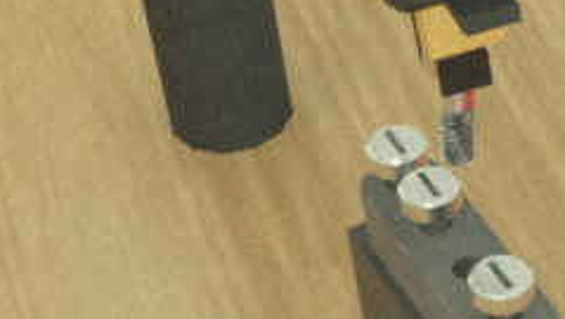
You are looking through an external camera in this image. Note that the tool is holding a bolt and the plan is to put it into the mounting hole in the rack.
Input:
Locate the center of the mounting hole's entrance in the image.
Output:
[468, 267]
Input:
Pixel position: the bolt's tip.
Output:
[457, 159]
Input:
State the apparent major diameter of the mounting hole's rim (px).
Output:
34
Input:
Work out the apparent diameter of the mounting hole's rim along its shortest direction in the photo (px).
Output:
23
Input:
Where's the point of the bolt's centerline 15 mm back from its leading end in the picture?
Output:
[457, 119]
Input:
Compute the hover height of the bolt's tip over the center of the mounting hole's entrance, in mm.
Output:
49.2
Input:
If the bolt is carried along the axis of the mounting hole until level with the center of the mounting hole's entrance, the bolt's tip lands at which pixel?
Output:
[470, 265]
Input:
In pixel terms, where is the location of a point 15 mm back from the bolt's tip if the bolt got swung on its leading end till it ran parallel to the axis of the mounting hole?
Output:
[453, 125]
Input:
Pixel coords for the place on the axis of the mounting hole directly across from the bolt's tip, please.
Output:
[455, 162]
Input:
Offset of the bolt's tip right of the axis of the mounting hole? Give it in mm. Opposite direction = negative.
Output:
0.8
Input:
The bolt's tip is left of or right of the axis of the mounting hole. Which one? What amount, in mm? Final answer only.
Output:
0.8 mm right
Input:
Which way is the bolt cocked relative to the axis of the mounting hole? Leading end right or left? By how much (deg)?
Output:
5° left
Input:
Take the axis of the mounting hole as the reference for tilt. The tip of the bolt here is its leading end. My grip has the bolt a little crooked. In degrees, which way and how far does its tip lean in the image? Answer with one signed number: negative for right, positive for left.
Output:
5°
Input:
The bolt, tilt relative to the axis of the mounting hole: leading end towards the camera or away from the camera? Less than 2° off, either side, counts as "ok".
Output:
Towards
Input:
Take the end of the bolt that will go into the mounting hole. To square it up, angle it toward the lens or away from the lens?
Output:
Away from the lens
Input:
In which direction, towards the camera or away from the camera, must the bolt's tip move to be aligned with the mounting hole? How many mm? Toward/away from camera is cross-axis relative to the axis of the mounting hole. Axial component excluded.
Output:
1.3 mm towards
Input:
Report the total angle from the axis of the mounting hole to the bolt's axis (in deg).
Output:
14
